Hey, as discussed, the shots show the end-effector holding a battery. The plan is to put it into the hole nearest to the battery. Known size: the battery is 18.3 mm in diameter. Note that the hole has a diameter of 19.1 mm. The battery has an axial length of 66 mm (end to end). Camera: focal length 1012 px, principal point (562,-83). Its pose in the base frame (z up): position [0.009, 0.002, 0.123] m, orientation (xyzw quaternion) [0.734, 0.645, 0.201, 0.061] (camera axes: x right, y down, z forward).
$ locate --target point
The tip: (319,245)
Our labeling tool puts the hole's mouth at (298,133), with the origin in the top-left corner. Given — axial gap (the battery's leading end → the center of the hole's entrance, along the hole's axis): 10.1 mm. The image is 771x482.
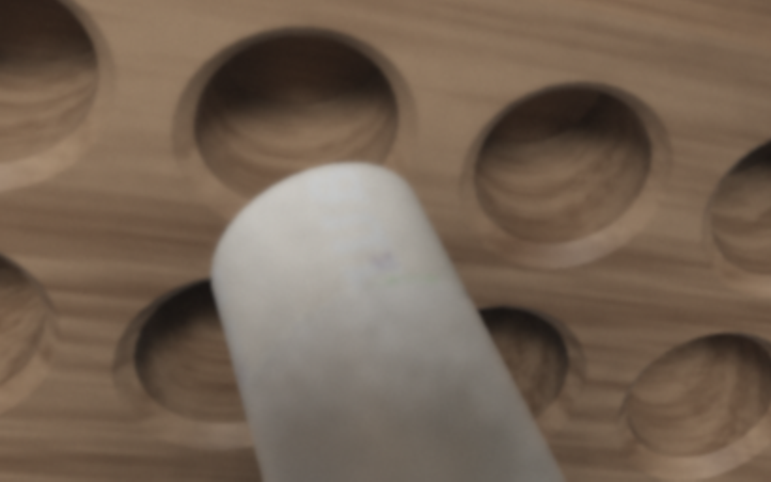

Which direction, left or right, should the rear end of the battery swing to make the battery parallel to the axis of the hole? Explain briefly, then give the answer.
Tip at (319,245)
20 mm back along its center line: (395,439)
If it were straight, that would be at (319,431)
The difference has a component of 78.1 px right
At about 14.49 px/mm, that's 78.1 / 14.49 = 5.4 mm
Its rear end leans asin(5.4 / 20) = 16° that way, so its tip points left
So: left
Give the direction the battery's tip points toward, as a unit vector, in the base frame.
[-0.17, -0.24, -0.96]
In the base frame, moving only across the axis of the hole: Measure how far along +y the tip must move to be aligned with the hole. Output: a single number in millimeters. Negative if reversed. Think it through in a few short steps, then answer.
Move right ≈ -2.1 mm, along [0.19, 0.98, 0.00]
Move farther from the camera ≈ -5.0 mm, along [0.98, -0.19, 0.00]
y: -2.1 × 0.98 + -5.0 × -0.19 = -1.1 mm
So: -1.1
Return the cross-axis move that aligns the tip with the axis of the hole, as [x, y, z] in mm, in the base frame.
[-5.3, -1.1, 0.0]
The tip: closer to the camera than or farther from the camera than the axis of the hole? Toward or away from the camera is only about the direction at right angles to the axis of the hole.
farther
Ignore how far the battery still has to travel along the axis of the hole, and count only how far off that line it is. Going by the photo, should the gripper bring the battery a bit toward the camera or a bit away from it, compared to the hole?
A bit toward the camera, 5.0 mm.
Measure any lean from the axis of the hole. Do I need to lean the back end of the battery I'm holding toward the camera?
Yes.
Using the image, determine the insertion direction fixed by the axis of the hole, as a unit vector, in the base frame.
[0.00, 0.00, -1.00]
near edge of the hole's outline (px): (299,43)
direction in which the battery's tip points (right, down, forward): [-0.46, -0.45, 0.77]
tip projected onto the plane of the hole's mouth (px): (319,177)
